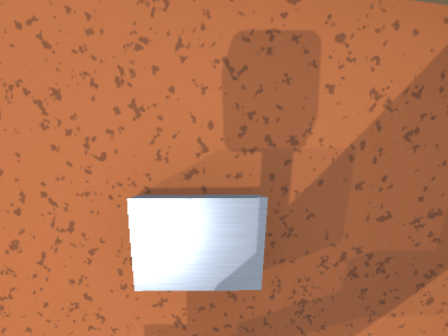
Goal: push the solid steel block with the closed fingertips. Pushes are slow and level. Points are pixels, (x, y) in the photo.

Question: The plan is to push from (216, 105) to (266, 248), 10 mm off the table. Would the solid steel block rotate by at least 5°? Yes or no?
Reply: Yes
